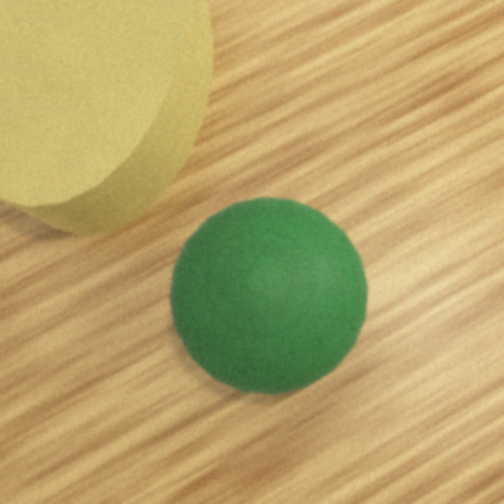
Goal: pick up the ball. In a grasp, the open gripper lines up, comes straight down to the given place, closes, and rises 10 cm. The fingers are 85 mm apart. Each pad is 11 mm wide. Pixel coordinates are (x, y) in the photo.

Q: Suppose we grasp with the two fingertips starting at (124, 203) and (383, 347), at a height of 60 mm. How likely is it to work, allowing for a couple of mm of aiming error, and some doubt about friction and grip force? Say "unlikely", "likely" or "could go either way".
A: unlikely
